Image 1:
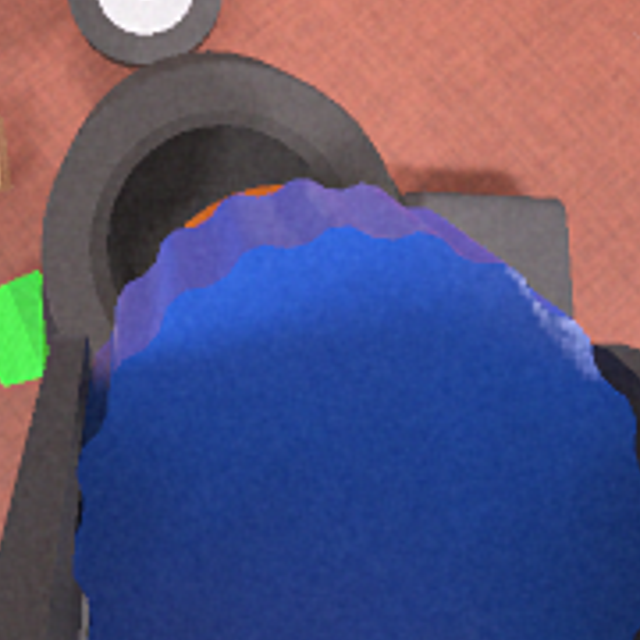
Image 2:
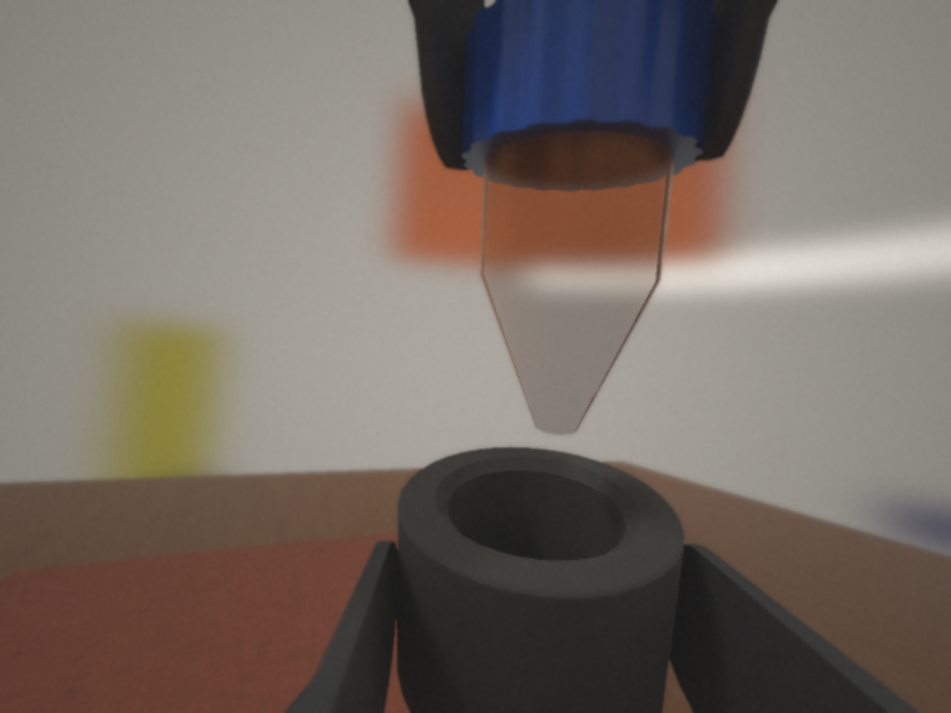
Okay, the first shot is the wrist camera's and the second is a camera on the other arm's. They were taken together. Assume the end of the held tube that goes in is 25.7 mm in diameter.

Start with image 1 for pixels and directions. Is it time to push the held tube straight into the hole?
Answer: No. Move the held tube 2.6 mm to the left. Then guide it straight in.
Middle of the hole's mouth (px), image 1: (224,246)
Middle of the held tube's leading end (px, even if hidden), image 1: (256,267)
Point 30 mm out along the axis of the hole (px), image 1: (250,329)
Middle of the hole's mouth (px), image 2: (534,496)
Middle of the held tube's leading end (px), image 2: (555,427)
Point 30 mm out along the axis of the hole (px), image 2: (546,310)
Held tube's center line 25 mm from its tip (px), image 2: (567,265)
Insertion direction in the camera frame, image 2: [-0.04, 0.99, 0.16]
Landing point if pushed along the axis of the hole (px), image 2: (551,497)
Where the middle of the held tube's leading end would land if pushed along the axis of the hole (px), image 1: (245,241)
